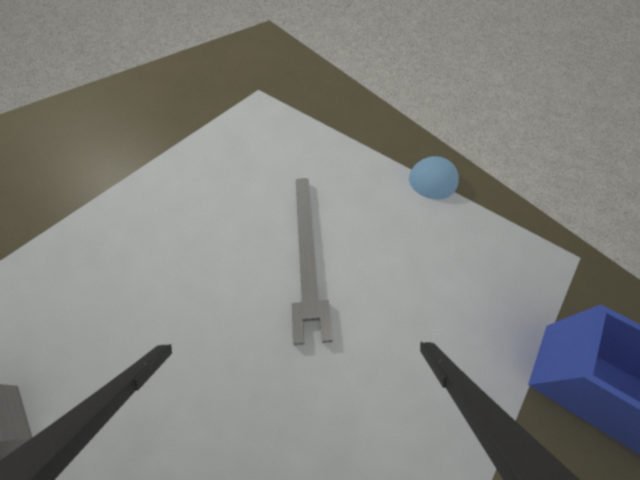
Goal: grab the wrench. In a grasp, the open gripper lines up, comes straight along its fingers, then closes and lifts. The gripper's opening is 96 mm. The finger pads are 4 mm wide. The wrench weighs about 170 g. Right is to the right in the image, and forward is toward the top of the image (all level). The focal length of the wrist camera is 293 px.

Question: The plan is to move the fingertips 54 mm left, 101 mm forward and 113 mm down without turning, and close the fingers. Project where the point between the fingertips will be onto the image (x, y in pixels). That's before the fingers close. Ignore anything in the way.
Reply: (250, 253)

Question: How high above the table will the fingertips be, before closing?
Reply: 7 mm

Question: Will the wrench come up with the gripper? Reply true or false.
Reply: false

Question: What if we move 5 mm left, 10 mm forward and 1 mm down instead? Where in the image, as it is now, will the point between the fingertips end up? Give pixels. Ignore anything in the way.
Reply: (286, 321)

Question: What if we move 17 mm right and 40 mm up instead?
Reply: (348, 318)

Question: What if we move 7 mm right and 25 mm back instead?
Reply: (312, 424)

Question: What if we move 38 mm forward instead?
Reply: (299, 258)
